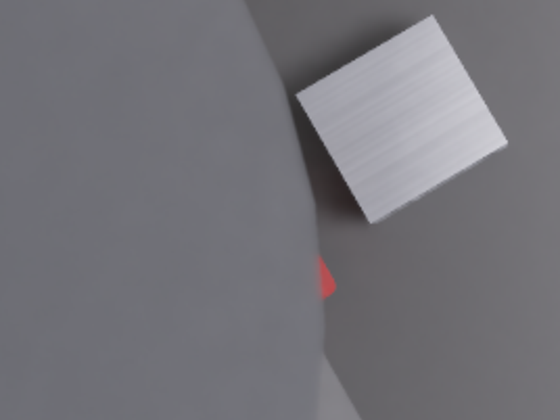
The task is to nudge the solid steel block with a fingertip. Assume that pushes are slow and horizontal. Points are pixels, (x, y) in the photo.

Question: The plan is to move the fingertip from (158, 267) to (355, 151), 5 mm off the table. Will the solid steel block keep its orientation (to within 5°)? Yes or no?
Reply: Yes

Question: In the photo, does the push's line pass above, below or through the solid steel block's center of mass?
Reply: Through it

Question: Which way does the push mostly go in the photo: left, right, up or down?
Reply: right
